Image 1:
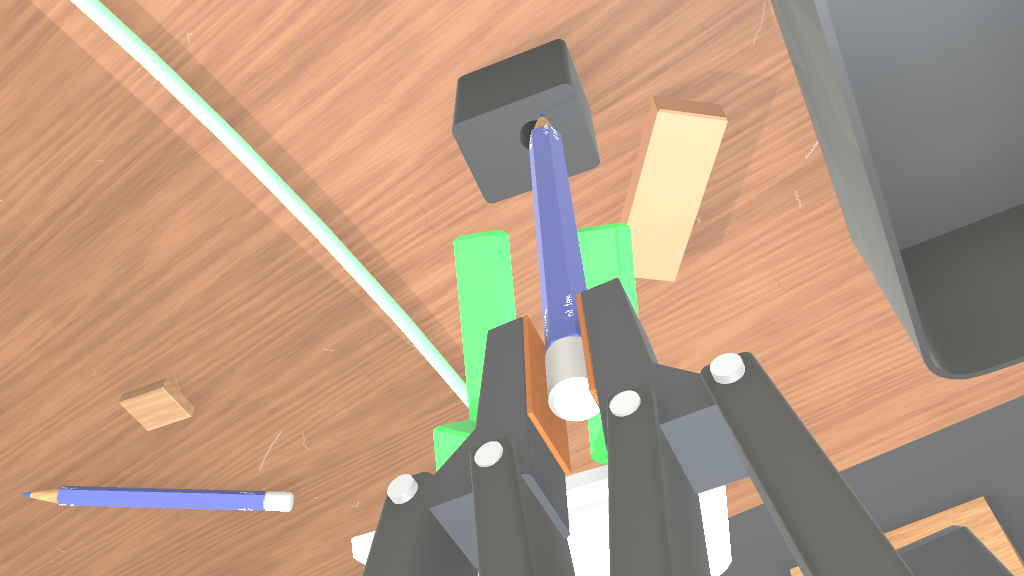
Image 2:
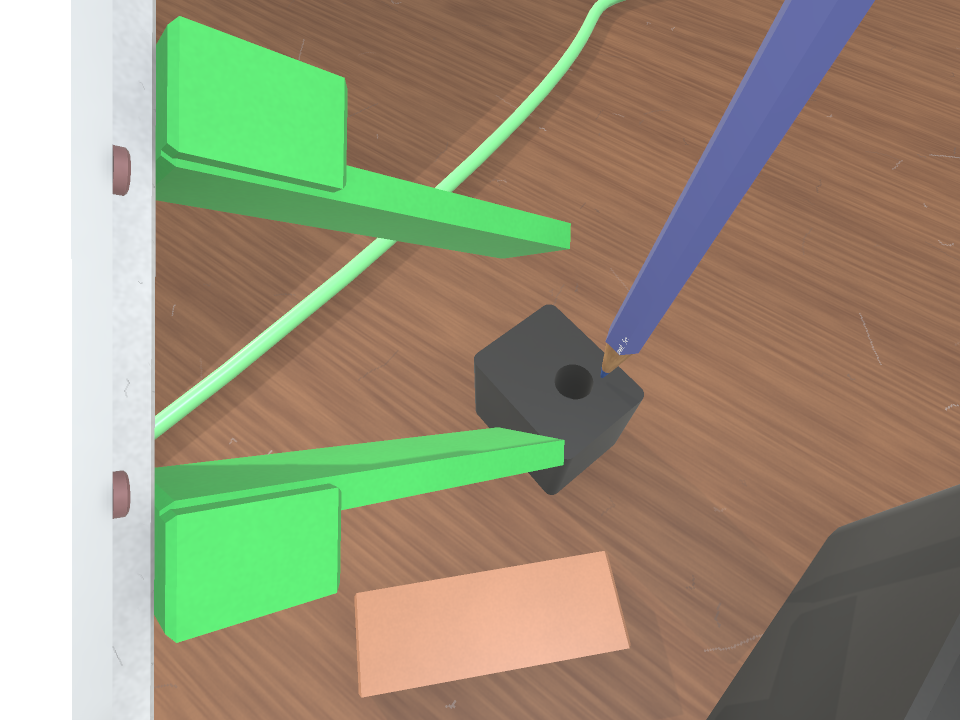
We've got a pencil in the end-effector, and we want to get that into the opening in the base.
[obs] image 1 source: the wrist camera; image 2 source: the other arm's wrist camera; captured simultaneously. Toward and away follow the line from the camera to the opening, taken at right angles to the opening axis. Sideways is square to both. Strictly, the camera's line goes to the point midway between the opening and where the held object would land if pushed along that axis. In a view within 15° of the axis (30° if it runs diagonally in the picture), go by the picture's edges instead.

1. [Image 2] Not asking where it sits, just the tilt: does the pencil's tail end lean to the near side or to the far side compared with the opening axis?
Far side
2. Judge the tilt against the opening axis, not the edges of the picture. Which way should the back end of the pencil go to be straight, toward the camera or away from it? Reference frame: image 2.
Toward the camera, by 3°.
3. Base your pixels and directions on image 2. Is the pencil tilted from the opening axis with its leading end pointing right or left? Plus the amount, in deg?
4° left
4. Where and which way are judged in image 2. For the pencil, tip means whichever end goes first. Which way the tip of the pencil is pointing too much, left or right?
It points too much to the left.
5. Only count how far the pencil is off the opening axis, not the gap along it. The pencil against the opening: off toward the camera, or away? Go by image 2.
away
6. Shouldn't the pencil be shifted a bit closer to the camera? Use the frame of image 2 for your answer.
Yes
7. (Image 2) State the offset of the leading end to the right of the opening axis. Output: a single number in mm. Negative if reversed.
6.8
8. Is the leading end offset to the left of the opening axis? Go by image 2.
No
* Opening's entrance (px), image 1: [536, 135]
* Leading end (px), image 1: [541, 115]
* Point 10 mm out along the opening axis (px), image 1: [537, 150]
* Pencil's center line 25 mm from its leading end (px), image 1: [545, 146]
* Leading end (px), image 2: [602, 376]
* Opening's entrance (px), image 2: [573, 381]
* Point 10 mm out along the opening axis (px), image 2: [579, 365]
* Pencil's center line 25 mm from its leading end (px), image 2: [630, 328]
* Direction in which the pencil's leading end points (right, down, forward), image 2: [-0.09, 0.49, 0.87]
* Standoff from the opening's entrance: 1.3 mm
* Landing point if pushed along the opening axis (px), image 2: [601, 378]
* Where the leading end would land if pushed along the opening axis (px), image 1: [541, 113]
